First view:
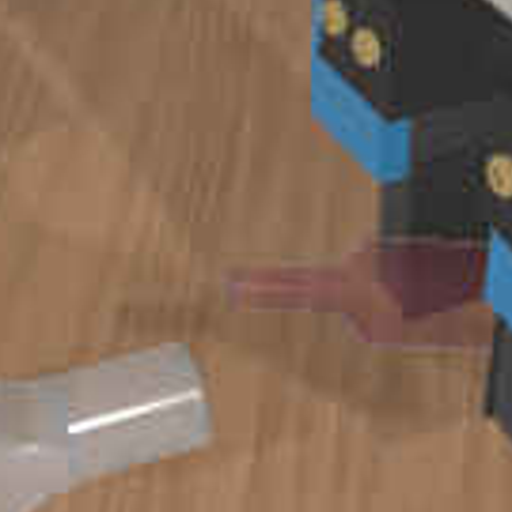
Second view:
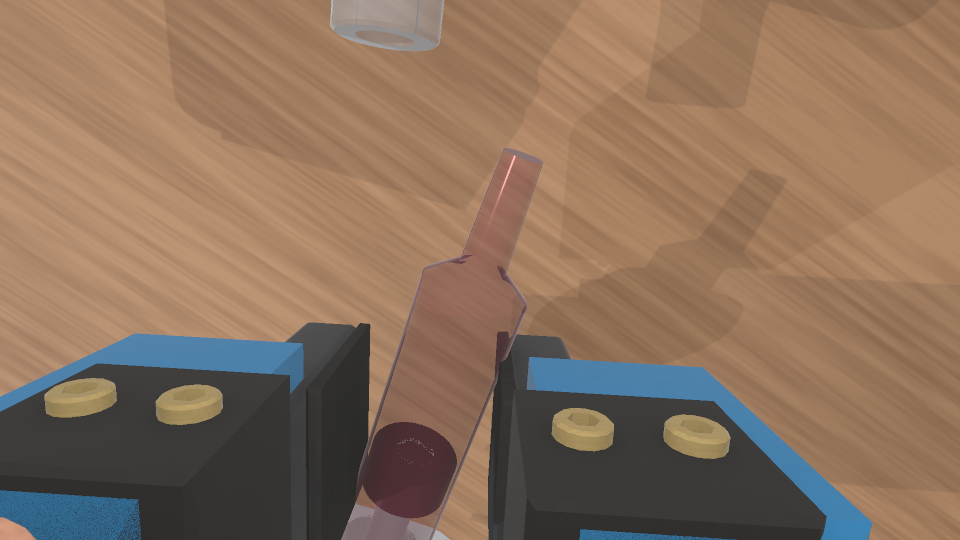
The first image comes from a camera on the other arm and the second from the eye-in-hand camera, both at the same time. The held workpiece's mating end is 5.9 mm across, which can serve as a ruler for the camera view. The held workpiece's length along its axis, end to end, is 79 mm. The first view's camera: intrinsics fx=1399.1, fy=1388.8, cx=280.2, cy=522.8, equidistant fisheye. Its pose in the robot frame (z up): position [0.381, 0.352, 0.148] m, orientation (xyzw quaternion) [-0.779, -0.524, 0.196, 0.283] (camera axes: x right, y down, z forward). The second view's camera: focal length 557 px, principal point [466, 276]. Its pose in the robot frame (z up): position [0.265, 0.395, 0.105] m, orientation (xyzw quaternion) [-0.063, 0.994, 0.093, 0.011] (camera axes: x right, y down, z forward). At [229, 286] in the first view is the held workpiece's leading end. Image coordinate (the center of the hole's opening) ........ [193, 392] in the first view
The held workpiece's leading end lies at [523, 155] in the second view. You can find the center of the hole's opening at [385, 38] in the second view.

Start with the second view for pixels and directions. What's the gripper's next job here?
Swing the held workpiece's back end 11 degrees right and 12 degrees closer to the camera, pivoting on its tip. Shift the held workpiece 16.2 mm left. Then push it straight in.

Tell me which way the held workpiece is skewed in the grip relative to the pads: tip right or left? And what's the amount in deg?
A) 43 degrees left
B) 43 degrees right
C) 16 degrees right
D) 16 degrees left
C

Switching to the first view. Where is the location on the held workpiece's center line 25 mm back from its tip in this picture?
[429, 293]

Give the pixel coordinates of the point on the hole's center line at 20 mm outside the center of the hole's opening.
[363, 345]

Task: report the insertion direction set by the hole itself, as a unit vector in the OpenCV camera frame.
[-0.93, 0.29, -0.24]

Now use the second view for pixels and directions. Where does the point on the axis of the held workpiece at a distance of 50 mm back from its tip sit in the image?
[401, 489]

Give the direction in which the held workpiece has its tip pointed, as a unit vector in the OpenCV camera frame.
[0.31, -0.88, -0.37]

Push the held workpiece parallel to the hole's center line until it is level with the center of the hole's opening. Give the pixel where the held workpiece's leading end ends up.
[536, 59]

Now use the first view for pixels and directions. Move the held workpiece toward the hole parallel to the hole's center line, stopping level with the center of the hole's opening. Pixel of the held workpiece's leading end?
[147, 308]

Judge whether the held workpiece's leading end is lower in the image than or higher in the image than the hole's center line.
higher

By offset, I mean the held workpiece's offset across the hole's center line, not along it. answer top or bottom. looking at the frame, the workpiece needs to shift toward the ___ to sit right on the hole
bottom
